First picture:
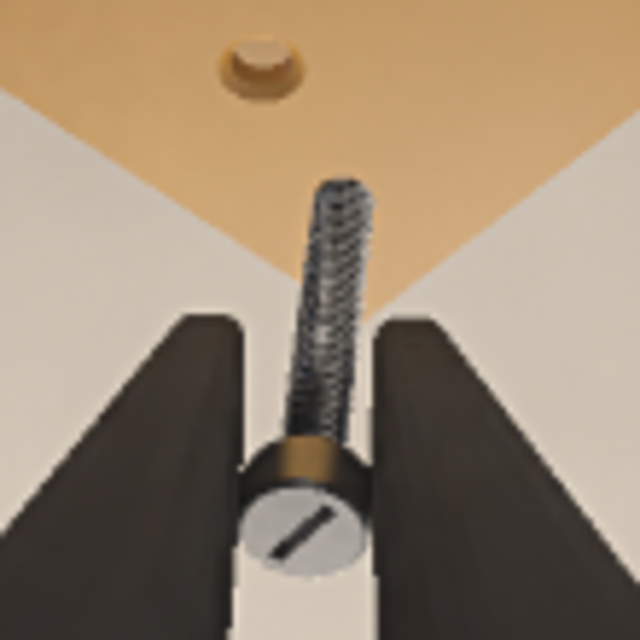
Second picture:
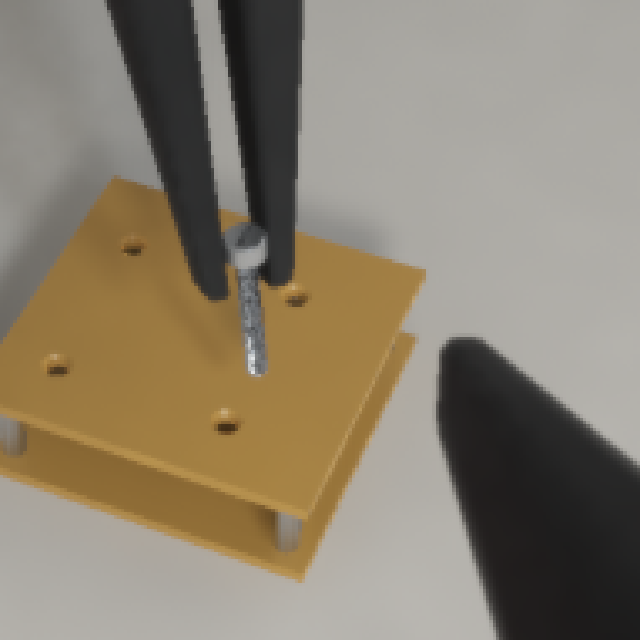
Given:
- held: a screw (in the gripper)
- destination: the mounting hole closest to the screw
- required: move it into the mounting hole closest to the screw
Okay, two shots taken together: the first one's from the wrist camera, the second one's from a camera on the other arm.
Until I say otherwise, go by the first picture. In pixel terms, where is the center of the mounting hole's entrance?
(261, 69)
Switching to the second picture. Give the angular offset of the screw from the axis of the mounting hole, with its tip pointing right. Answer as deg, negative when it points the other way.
6
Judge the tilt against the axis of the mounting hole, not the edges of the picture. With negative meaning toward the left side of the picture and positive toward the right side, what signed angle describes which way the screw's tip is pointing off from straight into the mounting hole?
+6°
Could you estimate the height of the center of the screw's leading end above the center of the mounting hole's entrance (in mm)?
12.6
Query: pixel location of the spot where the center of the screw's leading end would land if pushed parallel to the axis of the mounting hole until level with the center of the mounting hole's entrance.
(255, 414)
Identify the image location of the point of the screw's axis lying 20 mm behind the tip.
(248, 285)
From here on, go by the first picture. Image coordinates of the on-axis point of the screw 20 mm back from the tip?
(318, 403)
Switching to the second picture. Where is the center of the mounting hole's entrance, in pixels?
(226, 421)
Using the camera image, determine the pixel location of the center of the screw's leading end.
(257, 369)
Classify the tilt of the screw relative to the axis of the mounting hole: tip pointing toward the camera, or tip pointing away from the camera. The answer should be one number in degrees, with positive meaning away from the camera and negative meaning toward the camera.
-4
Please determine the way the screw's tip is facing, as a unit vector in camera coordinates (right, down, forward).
[0.10, 0.70, 0.70]
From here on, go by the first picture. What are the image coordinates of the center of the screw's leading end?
(343, 199)
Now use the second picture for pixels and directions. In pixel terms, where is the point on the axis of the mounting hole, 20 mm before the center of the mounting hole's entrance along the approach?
(228, 348)
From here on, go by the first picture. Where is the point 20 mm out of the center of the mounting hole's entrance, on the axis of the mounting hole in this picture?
(253, 278)
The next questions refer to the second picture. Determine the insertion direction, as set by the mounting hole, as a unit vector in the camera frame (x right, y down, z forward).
[0.00, 0.65, 0.76]
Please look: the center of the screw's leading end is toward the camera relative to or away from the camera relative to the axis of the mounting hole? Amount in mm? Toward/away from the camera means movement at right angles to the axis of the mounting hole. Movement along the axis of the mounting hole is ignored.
1.8 mm away
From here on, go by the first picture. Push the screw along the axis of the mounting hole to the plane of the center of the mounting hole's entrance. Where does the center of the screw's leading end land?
(345, 71)
